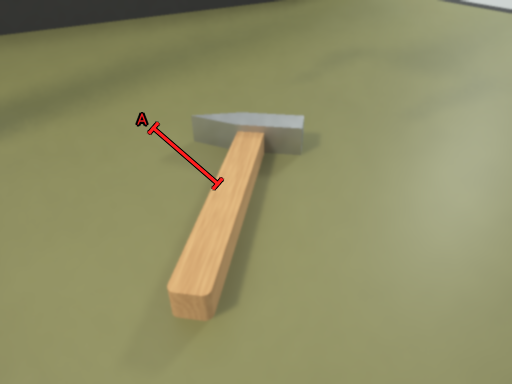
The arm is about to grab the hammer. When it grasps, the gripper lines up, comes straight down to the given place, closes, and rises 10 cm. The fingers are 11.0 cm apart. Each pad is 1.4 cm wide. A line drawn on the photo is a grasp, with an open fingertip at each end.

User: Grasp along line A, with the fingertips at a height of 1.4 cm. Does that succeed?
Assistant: No

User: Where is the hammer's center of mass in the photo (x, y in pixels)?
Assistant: (254, 138)
